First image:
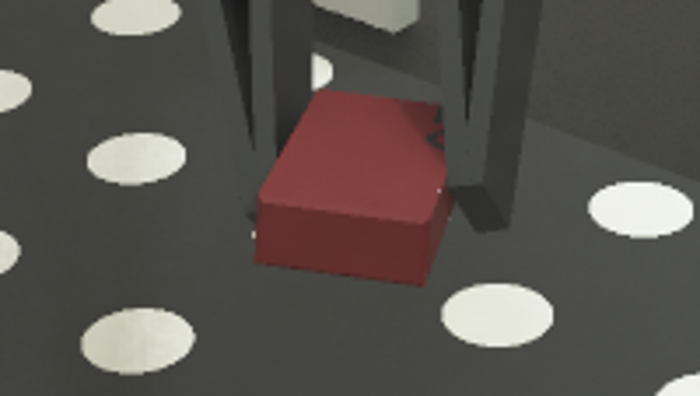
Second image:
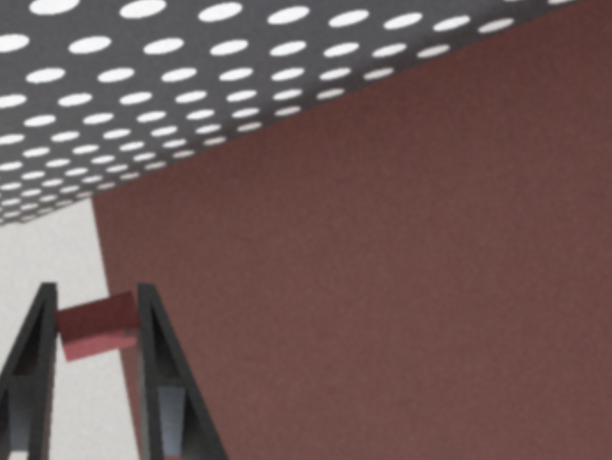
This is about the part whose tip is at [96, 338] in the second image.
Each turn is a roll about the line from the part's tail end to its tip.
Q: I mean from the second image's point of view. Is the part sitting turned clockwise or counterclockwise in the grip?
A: Counterclockwise
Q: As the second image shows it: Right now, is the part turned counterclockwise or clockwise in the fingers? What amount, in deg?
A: Counterclockwise, 16 degrees
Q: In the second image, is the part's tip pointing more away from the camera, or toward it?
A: Away
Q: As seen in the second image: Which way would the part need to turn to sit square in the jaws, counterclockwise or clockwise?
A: Clockwise
